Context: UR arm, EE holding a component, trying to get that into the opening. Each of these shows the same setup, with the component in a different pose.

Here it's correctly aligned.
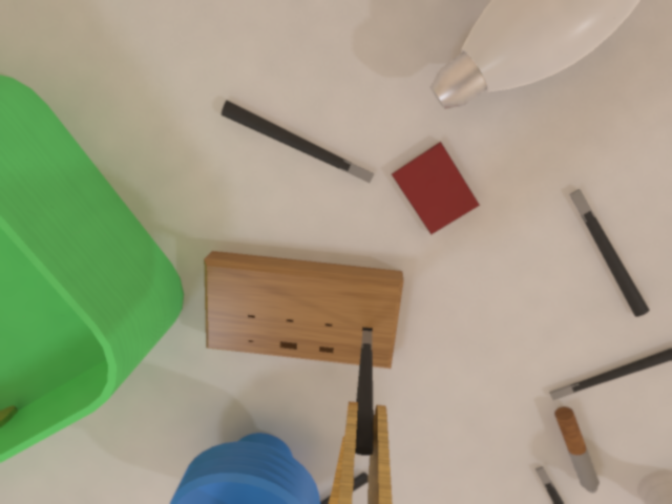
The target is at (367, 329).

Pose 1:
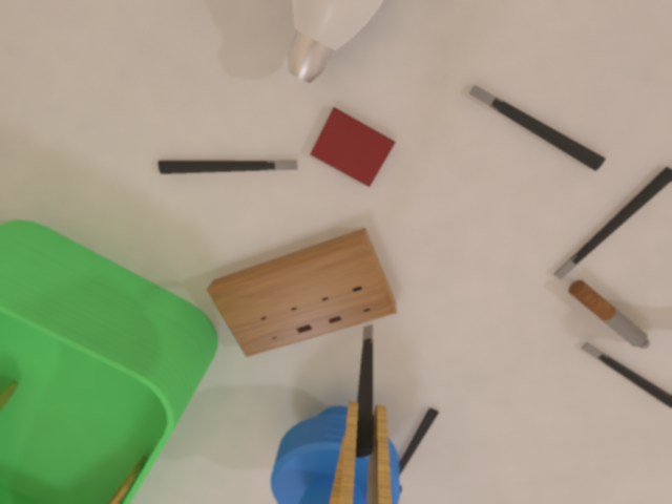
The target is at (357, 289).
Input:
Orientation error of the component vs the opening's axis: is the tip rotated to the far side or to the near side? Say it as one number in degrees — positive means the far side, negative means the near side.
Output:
1
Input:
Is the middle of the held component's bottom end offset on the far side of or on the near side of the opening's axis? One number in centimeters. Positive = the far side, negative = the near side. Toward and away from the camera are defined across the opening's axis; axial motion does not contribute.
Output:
0.22
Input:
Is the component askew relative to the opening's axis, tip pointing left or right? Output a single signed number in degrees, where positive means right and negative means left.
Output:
0

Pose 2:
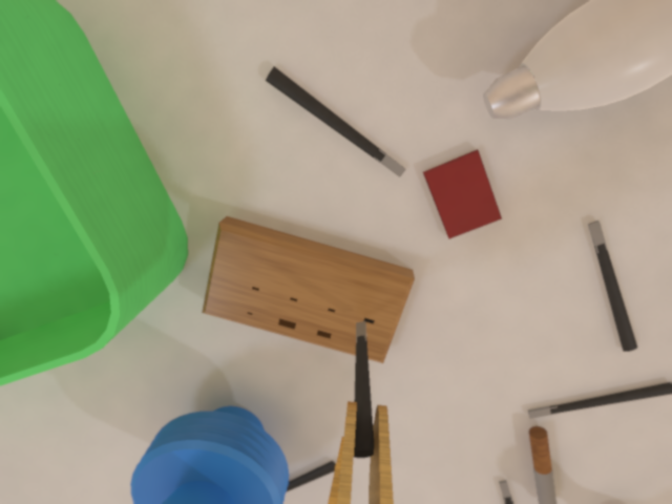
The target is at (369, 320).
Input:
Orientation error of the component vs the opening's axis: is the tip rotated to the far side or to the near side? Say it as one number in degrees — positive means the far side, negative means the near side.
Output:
-5
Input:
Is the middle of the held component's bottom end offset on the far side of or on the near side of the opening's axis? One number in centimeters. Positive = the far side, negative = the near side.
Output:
-0.10
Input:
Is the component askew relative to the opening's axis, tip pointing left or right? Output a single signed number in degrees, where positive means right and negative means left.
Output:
-3

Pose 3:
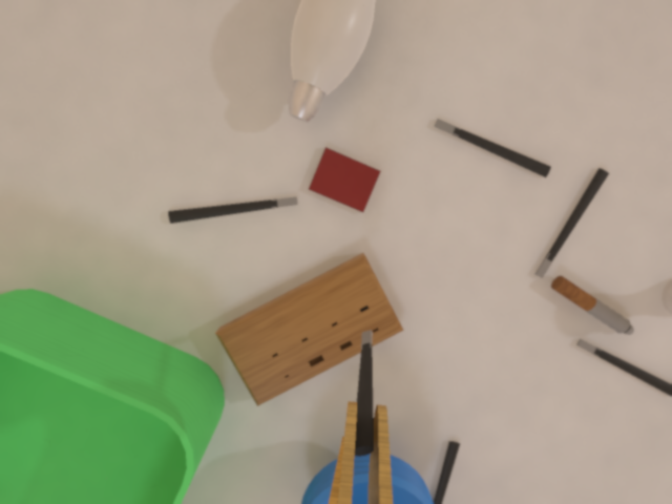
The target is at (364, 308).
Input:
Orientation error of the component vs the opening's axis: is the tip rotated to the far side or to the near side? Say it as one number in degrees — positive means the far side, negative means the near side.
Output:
-11
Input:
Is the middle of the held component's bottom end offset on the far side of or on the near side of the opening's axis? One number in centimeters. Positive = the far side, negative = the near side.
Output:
0.07
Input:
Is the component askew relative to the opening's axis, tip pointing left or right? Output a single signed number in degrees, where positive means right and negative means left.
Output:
10

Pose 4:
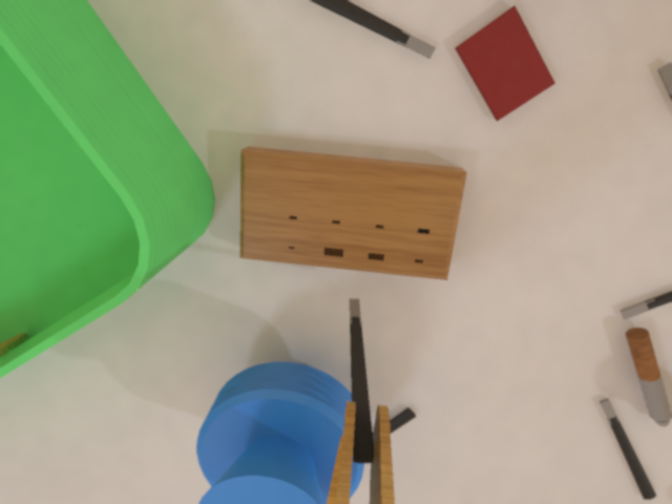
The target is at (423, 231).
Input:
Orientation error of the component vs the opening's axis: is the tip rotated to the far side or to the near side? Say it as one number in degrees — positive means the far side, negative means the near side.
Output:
-19
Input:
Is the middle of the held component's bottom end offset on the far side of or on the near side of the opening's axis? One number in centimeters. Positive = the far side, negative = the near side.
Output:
2.33
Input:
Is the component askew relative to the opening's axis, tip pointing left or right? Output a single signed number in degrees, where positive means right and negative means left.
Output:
-4
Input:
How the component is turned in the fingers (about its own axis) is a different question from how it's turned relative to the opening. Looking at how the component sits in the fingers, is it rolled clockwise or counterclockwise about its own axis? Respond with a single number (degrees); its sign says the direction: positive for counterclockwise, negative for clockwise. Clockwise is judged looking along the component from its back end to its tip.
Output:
-1

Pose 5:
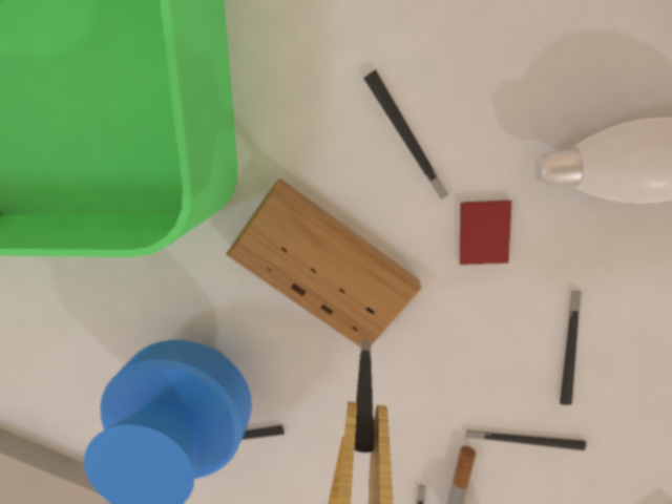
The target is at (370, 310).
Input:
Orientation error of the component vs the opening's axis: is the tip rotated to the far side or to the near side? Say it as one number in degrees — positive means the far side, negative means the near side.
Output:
2
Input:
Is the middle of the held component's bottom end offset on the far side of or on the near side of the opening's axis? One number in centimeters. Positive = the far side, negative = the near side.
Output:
0.16
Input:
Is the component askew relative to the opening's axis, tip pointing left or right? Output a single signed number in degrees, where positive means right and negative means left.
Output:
0

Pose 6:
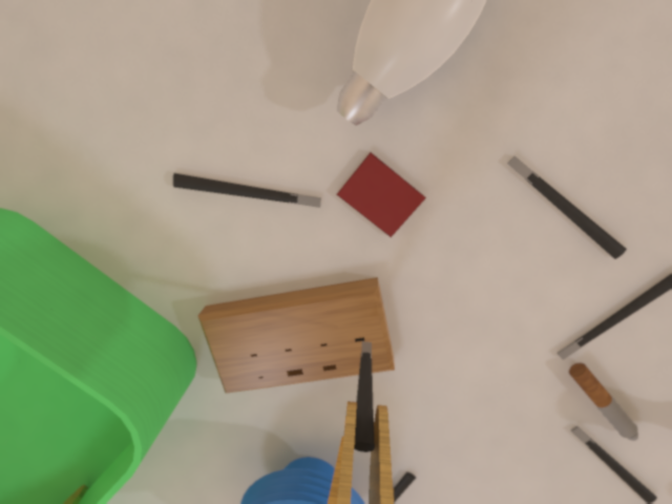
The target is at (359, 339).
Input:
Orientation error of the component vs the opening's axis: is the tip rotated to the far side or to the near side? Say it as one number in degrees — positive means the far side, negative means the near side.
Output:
6
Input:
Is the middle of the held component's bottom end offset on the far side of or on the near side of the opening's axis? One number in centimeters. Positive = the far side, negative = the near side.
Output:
-0.40
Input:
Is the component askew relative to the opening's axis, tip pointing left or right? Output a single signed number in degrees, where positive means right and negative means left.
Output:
0
